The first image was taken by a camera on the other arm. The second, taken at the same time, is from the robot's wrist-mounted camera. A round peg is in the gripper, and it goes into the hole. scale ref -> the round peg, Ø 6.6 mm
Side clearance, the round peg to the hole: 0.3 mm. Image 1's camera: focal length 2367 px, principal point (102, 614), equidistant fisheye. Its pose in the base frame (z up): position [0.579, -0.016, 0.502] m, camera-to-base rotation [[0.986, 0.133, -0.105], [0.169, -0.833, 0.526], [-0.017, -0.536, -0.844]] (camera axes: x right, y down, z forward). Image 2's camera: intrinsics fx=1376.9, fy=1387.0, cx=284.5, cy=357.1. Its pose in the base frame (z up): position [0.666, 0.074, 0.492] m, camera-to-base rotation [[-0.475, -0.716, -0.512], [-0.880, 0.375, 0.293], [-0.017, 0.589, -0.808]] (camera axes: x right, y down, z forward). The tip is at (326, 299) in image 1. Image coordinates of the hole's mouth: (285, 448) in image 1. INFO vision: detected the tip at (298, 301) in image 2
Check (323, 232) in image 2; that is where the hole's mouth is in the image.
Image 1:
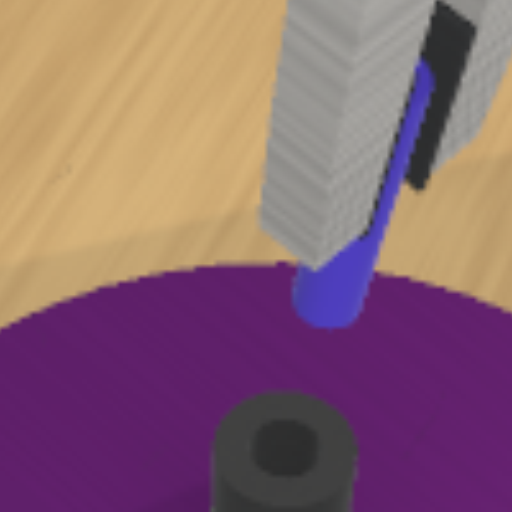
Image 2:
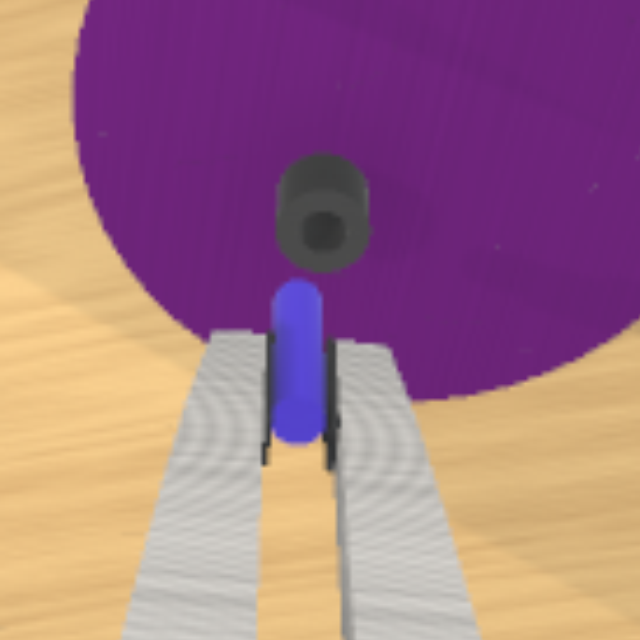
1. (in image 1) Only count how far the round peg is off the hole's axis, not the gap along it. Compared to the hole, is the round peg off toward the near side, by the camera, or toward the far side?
Toward the far side, 2.6 mm.
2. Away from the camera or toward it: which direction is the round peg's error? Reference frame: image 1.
Away from the camera.
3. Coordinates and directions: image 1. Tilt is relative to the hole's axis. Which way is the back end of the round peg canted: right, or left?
It's canted right.
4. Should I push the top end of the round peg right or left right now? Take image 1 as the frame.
Left
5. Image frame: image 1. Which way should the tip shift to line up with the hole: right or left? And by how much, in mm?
Left, 2.7 mm
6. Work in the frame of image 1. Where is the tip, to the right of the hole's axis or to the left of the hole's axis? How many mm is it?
Right, 2.7 mm
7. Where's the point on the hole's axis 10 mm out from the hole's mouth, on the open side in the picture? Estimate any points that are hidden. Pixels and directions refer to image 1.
(290, 385)
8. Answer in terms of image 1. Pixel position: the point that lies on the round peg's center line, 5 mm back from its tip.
(335, 268)
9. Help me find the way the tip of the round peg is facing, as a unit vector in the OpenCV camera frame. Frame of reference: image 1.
[-0.09, 0.45, 0.89]
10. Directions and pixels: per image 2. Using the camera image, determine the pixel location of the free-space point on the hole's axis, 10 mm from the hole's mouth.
(323, 268)
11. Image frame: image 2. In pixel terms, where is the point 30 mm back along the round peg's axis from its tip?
(297, 411)
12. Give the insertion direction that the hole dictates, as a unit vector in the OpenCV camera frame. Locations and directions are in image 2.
[0.02, -0.59, 0.81]
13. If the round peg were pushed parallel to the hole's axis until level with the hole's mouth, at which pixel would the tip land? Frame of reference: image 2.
(299, 226)
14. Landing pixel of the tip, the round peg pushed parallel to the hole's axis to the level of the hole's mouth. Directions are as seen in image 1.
(314, 429)
